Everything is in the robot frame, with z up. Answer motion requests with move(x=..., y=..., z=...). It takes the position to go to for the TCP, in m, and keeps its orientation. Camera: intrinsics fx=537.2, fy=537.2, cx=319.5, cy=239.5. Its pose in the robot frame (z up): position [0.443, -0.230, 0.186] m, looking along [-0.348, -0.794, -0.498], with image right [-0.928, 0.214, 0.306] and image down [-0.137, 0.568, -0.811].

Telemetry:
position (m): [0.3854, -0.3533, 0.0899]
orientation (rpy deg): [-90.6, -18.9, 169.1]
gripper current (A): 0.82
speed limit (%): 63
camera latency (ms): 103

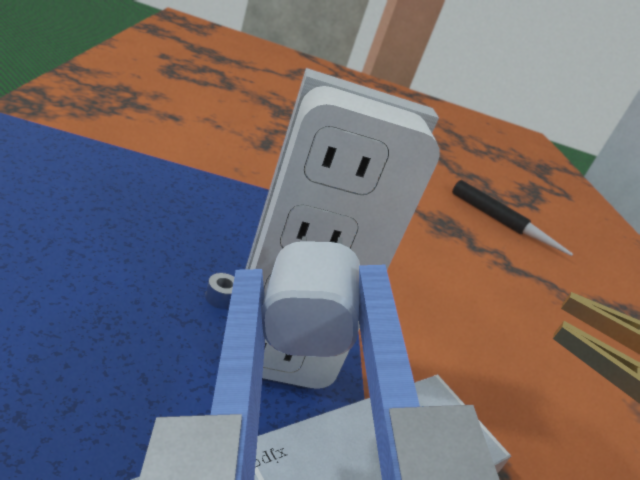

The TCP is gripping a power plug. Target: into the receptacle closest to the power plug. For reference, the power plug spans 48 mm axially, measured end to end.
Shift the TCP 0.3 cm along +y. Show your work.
Now at [0.3854, -0.3533, 0.0899]
Move by [0.0000, 0.0030, 0.0000]
x: 0.3854 + 0.0000 = 0.3854
y: -0.3533 + 0.0030 = -0.3503
z: 0.0899 + 0.0000 = 0.0899
Answer: move(x=0.3854, y=-0.3503, z=0.0899)

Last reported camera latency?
103 ms
